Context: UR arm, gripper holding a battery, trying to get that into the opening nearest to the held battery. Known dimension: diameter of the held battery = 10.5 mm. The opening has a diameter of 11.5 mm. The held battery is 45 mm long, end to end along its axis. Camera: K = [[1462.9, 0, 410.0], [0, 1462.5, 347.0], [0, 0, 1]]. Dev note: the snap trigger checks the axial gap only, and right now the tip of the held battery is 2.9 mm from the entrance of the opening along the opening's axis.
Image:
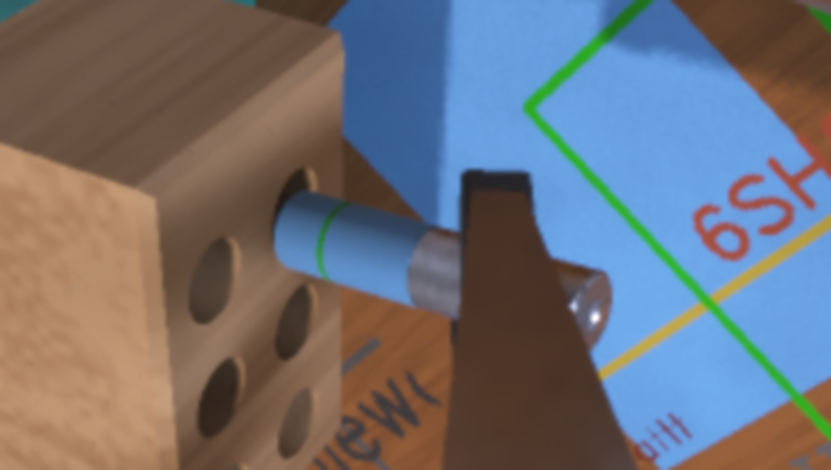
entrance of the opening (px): (294, 208)
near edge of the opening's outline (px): (276, 202)
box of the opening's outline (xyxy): [272, 167, 316, 249]
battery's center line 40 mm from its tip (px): (562, 306)
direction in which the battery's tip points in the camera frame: [-0.82, -0.27, 0.51]
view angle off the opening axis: 64°
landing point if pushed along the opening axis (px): (279, 222)
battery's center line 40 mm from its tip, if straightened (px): (579, 323)
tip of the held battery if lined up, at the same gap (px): (313, 214)
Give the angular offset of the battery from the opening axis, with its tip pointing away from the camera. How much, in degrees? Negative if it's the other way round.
+10
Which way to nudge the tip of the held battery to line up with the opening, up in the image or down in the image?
up
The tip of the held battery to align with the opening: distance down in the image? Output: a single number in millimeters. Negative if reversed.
-2.4
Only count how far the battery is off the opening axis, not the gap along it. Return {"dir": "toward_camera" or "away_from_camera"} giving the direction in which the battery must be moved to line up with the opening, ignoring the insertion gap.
{"dir": "away_from_camera"}
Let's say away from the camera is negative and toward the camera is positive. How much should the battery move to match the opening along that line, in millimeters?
-3.2 mm
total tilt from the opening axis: 11°
